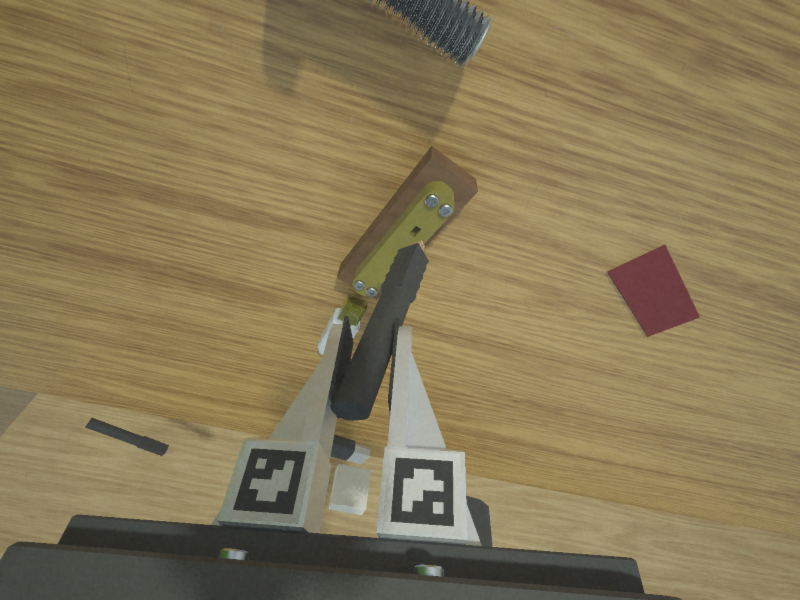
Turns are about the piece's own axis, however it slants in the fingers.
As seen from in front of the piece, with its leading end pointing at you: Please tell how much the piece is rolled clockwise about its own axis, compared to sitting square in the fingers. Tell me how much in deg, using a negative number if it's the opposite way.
29
